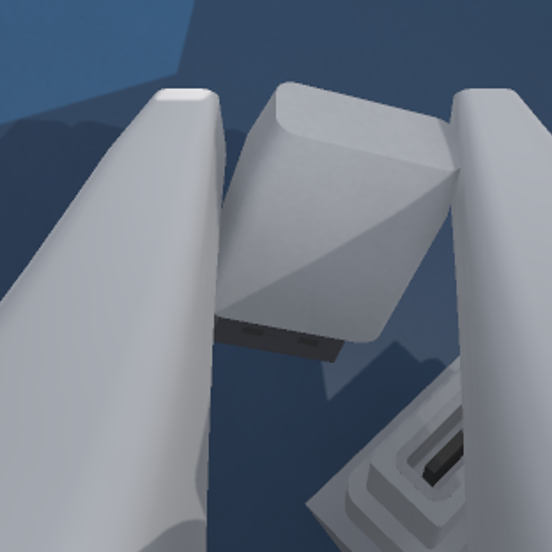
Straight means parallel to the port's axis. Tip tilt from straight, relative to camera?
13° toward the camera.

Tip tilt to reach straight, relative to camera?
13° away from the camera.

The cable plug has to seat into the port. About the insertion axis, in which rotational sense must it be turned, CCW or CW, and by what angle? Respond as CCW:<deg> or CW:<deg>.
CCW:45

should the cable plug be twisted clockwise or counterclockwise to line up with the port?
counterclockwise

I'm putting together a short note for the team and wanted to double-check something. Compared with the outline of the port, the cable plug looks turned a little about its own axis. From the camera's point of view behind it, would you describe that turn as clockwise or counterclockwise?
Clockwise

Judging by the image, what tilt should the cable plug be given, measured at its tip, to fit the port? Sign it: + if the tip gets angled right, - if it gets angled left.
14°

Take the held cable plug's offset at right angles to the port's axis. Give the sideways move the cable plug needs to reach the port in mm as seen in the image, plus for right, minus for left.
+21.3 mm

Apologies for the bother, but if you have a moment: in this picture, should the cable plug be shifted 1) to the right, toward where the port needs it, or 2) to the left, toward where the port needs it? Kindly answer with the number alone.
1

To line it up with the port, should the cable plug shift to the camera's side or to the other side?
the camera's side

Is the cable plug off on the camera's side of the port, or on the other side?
the other side

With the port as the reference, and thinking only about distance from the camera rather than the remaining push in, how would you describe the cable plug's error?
Further from the camera than the target
